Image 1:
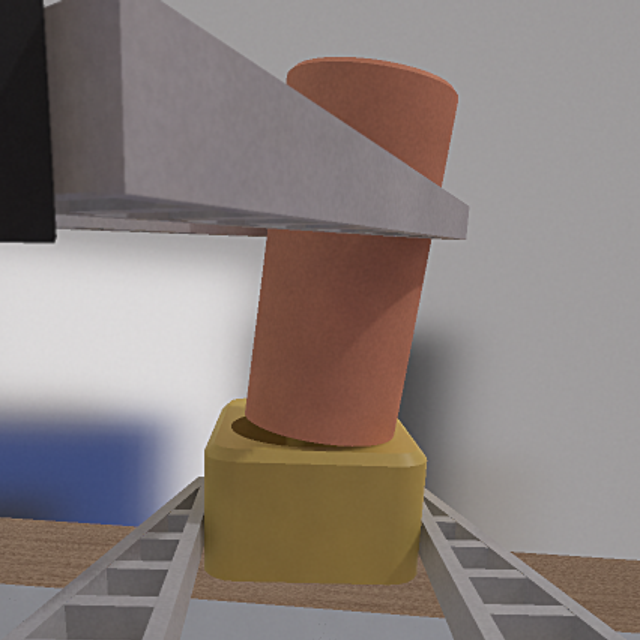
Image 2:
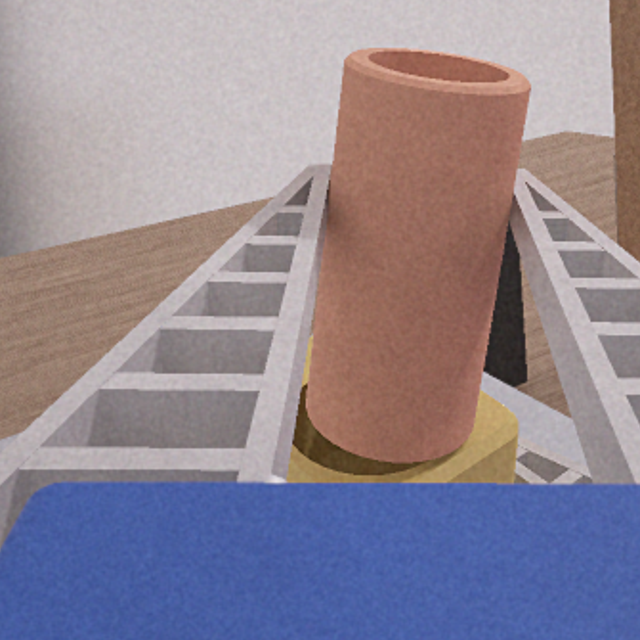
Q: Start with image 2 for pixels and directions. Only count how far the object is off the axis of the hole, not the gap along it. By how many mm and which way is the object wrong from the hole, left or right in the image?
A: 4.5 mm right
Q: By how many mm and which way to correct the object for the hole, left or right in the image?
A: 4.5 mm left
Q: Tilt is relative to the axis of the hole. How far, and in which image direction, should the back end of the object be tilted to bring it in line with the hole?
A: 5° to the left
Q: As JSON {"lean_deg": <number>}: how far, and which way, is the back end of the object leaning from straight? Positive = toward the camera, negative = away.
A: {"lean_deg": -3}
